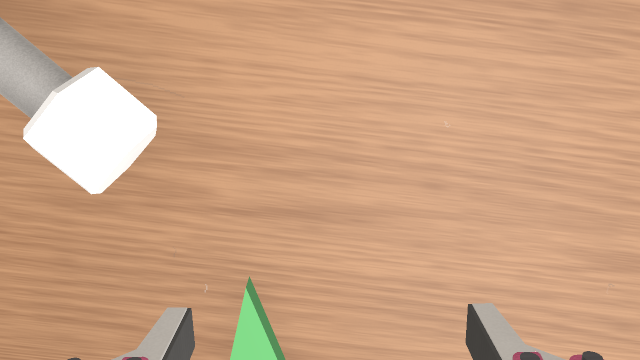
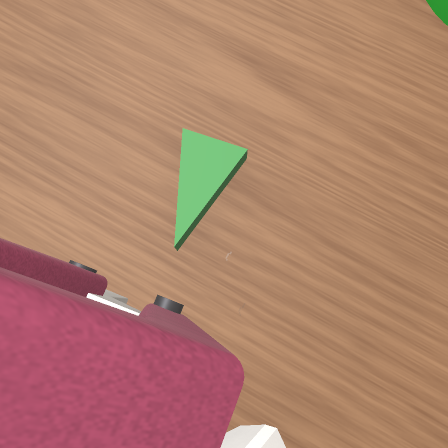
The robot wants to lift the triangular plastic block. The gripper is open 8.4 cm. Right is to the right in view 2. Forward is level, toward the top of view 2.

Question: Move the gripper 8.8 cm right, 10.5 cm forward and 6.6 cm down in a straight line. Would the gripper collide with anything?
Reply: No
